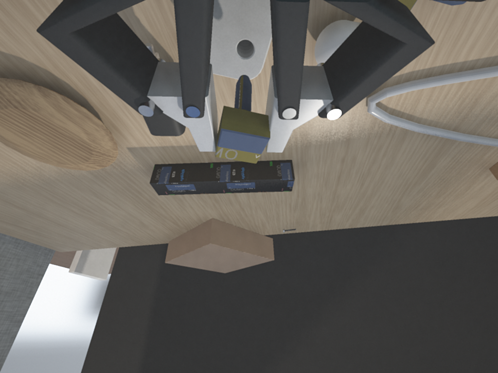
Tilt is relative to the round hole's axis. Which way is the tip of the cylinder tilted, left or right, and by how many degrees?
Right, 2 degrees
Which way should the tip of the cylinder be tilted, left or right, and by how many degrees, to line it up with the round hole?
Left, 2 degrees
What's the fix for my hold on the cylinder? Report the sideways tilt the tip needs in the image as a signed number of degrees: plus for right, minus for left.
-2°
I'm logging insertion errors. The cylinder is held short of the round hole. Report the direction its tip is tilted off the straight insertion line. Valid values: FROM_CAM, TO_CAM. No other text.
TO_CAM
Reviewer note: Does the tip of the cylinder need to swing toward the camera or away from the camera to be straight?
The tip needs to swing 7° away from the camera.
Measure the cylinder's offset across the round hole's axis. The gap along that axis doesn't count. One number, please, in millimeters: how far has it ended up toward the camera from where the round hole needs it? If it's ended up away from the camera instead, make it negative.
-5.2 mm
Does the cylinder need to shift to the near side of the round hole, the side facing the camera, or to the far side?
near
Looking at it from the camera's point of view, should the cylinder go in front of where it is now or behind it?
front
